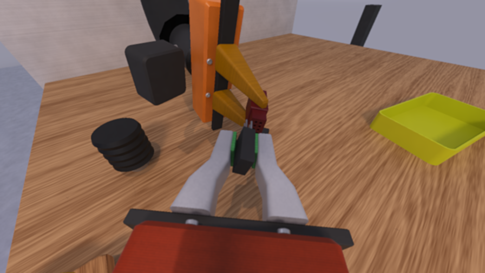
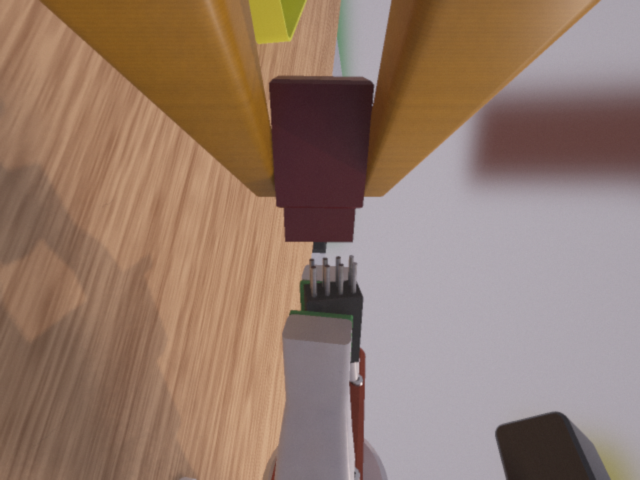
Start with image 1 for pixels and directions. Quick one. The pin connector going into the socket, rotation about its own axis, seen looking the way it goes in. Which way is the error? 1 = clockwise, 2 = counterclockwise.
1
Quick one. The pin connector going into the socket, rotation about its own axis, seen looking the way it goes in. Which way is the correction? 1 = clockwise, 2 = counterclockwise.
2
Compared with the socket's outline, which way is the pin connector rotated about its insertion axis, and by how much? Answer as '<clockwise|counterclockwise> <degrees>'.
clockwise 8
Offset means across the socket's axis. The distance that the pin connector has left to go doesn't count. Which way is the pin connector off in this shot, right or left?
It's off to the left.
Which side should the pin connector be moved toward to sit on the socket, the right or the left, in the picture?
right
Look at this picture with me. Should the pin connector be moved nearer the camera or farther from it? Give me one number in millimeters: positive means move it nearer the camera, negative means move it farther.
-5.4 mm
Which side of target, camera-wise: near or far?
Near.
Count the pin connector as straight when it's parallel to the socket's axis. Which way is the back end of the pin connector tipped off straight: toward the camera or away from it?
The back end is tipped toward the camera.
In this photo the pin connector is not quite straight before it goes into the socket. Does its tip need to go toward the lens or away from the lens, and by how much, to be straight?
Toward the lens, 2°
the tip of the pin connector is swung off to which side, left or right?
right
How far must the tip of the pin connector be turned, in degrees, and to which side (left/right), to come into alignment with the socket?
2 degrees, left
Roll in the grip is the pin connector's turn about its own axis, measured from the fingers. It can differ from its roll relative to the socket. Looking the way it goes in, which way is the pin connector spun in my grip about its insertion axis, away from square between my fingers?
Clockwise
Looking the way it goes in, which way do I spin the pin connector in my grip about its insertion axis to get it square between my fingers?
Counterclockwise
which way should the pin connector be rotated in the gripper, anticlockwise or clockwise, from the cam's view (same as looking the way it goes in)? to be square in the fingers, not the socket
anticlockwise
